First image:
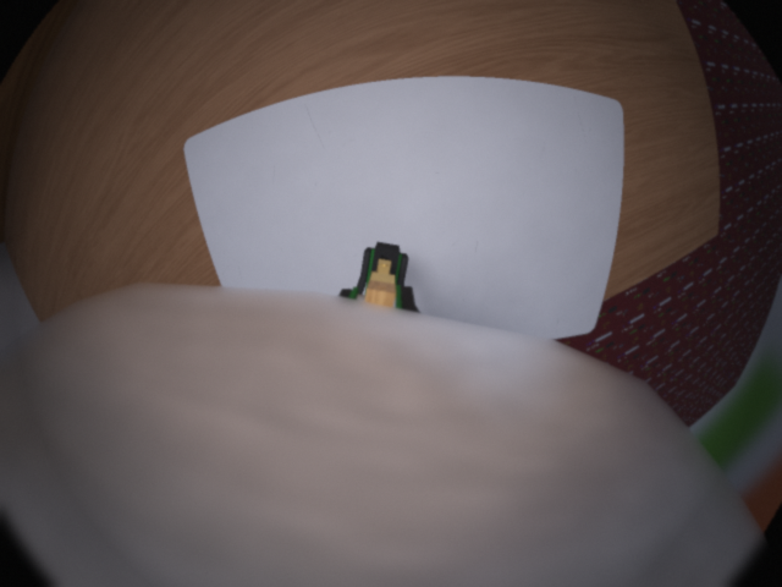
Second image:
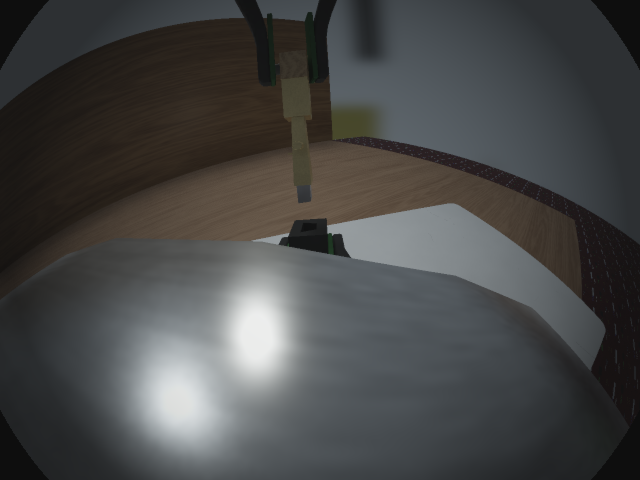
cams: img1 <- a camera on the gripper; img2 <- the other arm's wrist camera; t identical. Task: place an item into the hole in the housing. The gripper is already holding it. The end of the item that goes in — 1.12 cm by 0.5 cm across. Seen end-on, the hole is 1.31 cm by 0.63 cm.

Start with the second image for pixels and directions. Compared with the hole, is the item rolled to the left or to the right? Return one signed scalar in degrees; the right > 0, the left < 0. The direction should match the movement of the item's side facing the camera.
0
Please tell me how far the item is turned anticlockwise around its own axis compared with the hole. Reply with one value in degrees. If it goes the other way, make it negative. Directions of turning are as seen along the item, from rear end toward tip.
0
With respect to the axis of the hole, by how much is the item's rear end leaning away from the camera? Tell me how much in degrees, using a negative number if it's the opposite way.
0
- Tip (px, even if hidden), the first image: (383, 269)
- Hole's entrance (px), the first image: (384, 265)
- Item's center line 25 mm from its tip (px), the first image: (381, 281)
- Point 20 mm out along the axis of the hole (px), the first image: (383, 273)
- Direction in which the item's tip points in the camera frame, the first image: [0.00, -0.31, 0.95]
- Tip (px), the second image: (305, 200)
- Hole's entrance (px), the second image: (309, 226)
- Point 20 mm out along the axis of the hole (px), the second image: (305, 180)
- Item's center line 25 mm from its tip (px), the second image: (300, 140)
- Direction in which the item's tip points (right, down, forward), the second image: [0.07, 0.92, 0.38]
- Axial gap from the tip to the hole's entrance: 11.7 mm
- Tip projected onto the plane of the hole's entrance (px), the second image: (308, 226)
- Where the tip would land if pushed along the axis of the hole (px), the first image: (383, 265)
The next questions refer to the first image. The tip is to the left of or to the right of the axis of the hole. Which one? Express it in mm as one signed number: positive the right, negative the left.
-0.4
